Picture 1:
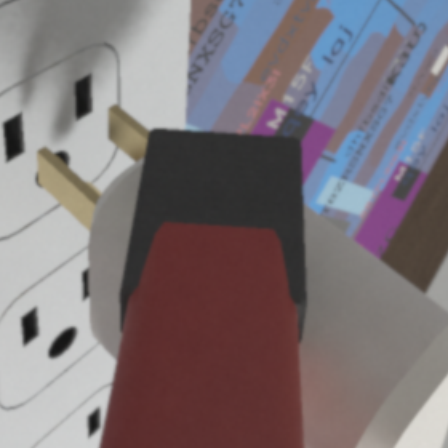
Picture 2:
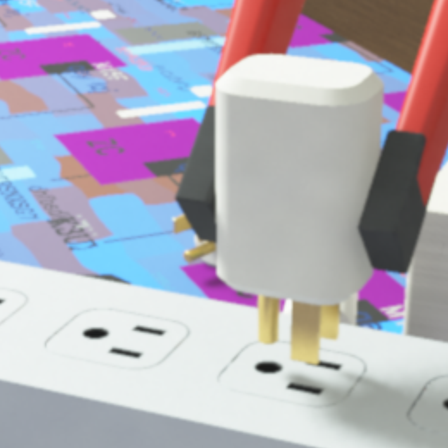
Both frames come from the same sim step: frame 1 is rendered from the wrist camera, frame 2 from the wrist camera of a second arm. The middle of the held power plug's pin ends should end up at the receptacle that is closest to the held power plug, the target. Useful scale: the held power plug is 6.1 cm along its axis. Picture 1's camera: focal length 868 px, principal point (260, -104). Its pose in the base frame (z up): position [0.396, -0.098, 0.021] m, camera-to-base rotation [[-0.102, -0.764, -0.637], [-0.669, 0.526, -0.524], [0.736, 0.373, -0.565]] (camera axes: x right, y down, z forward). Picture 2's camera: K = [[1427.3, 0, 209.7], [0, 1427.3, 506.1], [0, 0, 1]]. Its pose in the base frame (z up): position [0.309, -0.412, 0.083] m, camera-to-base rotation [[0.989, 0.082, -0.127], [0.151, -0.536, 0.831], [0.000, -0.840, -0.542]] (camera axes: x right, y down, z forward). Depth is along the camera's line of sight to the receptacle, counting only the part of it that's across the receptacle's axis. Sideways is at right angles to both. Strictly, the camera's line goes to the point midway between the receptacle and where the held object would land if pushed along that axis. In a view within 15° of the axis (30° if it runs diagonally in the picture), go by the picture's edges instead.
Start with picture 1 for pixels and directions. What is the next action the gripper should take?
It's lined up and straight, so push it straight in.
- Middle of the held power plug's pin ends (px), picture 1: (77, 165)
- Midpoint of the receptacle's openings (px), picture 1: (51, 141)
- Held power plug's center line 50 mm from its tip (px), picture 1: (337, 398)
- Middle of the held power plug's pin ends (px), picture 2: (292, 345)
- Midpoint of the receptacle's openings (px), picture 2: (293, 372)
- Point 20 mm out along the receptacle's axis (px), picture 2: (295, 289)
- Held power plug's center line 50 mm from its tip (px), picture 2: (298, 123)
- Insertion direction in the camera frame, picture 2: [0.00, 0.84, 0.54]
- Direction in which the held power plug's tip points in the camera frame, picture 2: [0.01, 0.84, 0.54]
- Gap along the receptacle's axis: 7 mm
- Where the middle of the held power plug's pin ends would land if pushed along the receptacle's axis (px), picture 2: (292, 371)
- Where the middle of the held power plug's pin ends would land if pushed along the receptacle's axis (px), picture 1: (51, 142)
